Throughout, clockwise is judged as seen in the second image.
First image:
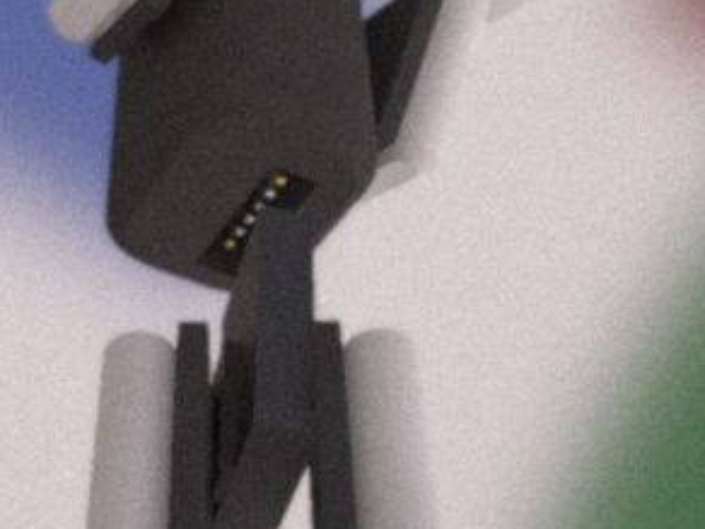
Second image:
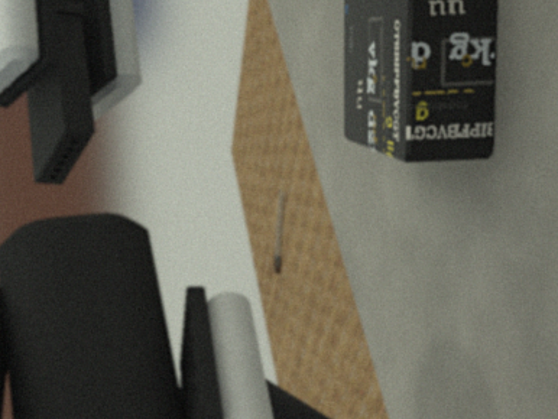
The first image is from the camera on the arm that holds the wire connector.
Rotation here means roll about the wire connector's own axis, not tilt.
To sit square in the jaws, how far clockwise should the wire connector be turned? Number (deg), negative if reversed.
14
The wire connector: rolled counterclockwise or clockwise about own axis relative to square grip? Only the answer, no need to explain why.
counterclockwise
